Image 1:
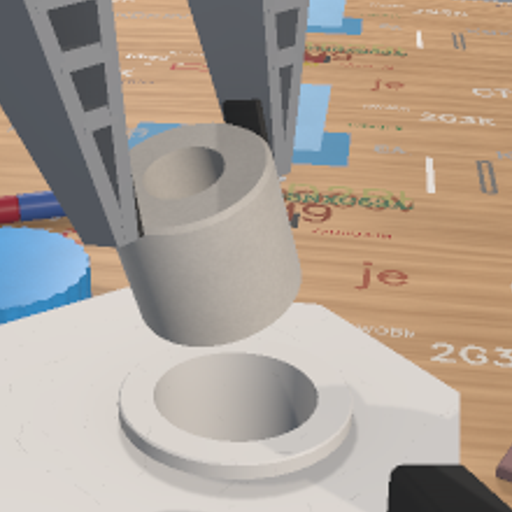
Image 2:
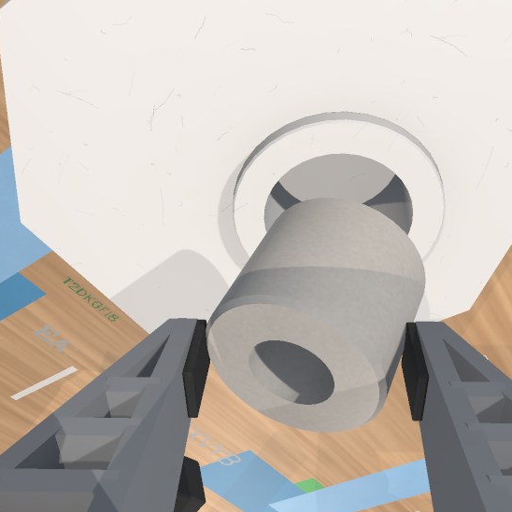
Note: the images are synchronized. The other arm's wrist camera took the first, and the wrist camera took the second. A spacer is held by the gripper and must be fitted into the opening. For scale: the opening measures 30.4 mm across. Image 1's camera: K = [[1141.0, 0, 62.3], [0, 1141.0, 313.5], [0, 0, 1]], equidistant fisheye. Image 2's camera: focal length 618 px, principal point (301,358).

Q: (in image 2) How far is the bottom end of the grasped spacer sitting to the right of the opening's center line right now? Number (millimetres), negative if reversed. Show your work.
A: Leading end at (342,270), opening at (338,220)
Gap along the axis ≈ 20.5 mm
Pushed straight in, it lands at (339,202)
Its miss has a component of 2.6 px to the right
Scale that way ≈ 4.97 px/mm
Offset = 2.6 / 4.97 = 0.5 mm
Answer: 0.5
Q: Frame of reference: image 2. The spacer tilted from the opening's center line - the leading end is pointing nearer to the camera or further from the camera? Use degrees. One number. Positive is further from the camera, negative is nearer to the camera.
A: 3
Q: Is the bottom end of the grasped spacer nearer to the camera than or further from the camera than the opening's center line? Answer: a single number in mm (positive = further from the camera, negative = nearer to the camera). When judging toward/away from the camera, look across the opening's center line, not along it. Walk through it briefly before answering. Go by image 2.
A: Image 2: leading end at (342,270), opening at (338,220)
Image 1: leading end at (219,286), opening at (235,394)
Let g be the gap along the axis, d the offset away from image 2's camera, and s the offset to the right in image 2
s ≈ 0.5 mm
In image 2 it looks 8.8 mm out along the axis: 0.6 g + 0.8 d = 8.8
In image 1 it looks 18.9 mm out along the axis: 0.84 g - 0.31 d + 0.44 s = 18.9
Solving: g = 20.6 mm, d = -4.4 mm
Answer: -4.4
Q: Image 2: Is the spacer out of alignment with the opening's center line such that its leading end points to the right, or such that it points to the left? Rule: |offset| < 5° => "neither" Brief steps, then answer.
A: Leading end at (342,270)
20 mm back along its center line: (303,348)
If it were straight, that would be at (346,355)
The difference has a component of 42.6 px to the left
At about 6.37 px/mm, that's 42.6 / 6.37 = 6.7 mm
Its rear end leans asin(6.7 / 20) = 20° that way, so its leading end points to the right
Answer: Right
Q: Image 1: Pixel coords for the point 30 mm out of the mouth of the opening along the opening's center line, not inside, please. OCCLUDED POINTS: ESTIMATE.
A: (238,245)
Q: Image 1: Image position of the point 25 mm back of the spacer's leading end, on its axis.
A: (184,175)
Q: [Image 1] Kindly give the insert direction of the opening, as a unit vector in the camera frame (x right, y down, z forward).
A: [0.05, 0.88, 0.47]
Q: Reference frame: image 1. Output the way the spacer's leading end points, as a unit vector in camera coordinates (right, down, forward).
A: [0.31, 0.71, 0.63]
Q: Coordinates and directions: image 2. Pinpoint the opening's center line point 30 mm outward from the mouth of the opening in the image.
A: (342,326)
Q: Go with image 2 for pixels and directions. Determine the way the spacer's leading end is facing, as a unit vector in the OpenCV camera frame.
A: [0.35, -0.70, 0.62]
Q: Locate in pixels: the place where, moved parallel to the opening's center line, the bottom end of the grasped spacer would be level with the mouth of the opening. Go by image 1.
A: (218,385)
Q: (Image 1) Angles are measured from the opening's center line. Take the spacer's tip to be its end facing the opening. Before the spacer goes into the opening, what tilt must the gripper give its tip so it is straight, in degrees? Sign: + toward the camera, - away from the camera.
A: +15°
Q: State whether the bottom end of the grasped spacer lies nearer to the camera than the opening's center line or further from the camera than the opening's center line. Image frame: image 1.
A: Further
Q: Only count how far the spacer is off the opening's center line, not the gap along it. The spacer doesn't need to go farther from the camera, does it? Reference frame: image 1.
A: No, it doesn't.
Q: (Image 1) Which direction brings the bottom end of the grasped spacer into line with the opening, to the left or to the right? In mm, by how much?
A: Right, 3.3 mm
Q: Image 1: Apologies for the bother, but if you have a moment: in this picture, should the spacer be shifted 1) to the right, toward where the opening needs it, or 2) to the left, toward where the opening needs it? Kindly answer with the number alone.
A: 1
